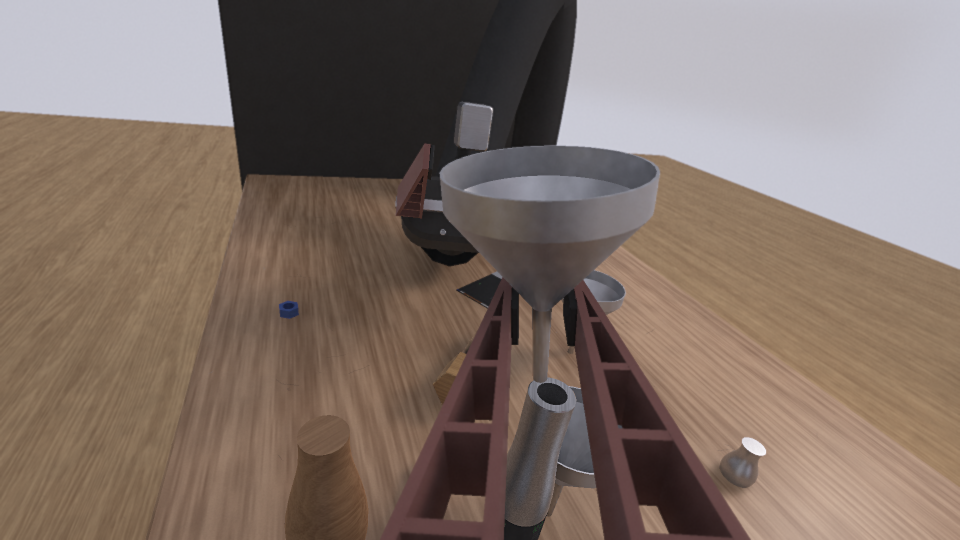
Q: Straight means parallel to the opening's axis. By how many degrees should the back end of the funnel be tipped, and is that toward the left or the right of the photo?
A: 10°, toward the right.
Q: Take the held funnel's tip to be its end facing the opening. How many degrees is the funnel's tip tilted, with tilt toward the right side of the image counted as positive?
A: 10°
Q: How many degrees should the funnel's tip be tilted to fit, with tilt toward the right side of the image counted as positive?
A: -10°
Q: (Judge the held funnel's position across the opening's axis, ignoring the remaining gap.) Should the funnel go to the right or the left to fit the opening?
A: It should go to the right.
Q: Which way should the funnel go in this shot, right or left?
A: It should go right.
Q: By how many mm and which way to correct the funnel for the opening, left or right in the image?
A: 5.8 mm right
